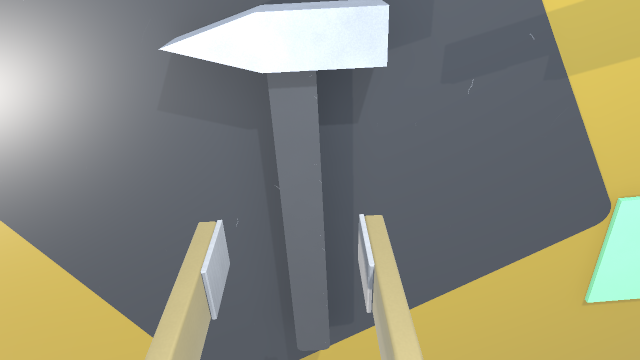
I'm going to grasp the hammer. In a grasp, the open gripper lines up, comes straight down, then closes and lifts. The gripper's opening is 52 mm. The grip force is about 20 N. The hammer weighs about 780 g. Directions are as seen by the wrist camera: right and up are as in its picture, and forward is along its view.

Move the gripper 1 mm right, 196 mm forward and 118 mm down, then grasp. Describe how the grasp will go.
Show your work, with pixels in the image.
Open fingertips: (278, 342) and (337, 339)
Their height above the table: 11 mm
Way in: clear.
The fingers overlap it by 12 mm from their tips.
Width at the pads: 27 mm
Once gripped, the pads press on it head-on.
Weight: about 780 g
Center of mass: (297, 64), 235 mm horizontally from the middle of where it's gripped
That's more twist than the pads can resist.
Answer: It swings in the fingers, since they grip too far from its center of mass.
